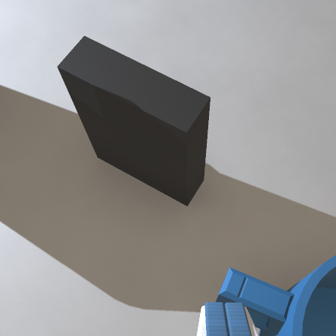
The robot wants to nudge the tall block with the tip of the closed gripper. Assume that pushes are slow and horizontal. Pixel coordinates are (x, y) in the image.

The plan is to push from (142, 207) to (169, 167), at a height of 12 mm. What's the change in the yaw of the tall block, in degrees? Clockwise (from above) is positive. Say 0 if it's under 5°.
-29
